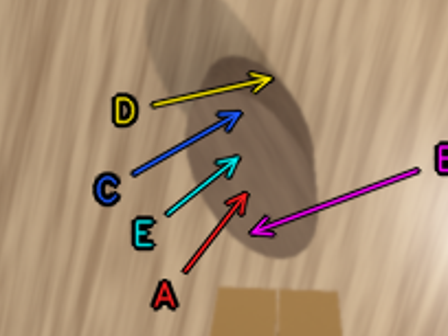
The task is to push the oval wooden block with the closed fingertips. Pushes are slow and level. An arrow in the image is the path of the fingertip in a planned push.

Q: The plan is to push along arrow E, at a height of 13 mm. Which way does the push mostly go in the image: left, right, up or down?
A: right

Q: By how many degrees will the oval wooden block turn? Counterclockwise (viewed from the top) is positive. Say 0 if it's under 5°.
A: 0
